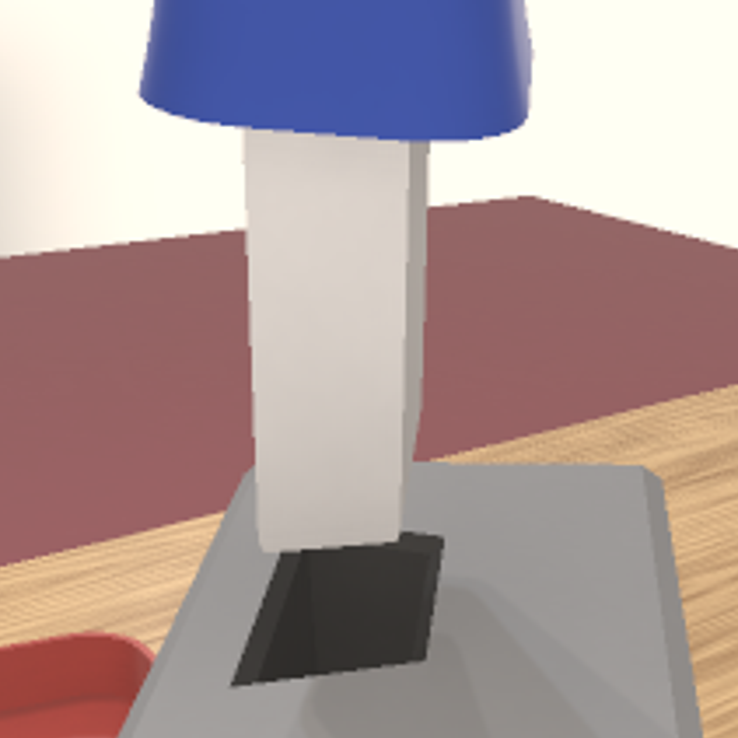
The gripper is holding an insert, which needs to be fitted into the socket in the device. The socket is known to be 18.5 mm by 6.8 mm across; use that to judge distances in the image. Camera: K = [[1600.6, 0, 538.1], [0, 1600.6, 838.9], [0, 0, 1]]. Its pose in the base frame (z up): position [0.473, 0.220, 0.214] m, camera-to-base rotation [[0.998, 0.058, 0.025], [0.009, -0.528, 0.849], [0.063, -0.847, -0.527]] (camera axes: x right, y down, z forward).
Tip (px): (348, 474)
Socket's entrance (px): (350, 593)
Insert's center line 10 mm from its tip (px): (348, 268)
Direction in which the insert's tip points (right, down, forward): [-0.08, 0.78, 0.63]
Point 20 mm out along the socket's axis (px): (324, 157)
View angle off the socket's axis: 66 degrees
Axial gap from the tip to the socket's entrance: 5 mm
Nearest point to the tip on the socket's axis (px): (344, 488)
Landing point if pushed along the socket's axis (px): (354, 577)
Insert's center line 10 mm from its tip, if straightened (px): (336, 260)

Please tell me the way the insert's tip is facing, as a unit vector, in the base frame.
[-0.01, 0.12, -0.99]

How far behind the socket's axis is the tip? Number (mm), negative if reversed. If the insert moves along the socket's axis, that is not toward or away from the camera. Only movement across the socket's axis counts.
2

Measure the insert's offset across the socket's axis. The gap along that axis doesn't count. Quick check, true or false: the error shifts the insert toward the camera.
False

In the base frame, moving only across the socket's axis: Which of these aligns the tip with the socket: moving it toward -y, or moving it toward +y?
-y

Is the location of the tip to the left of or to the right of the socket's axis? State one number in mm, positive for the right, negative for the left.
0

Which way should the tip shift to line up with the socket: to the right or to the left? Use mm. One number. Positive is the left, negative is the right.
0

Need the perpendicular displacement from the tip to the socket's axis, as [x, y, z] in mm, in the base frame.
[0.0, -1.9, 0.0]

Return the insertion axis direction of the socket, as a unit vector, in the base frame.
[0.06, 0.01, -1.00]

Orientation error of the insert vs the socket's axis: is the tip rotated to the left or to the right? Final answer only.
Left

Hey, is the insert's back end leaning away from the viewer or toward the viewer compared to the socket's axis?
Toward

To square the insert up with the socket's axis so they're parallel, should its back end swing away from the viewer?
Yes
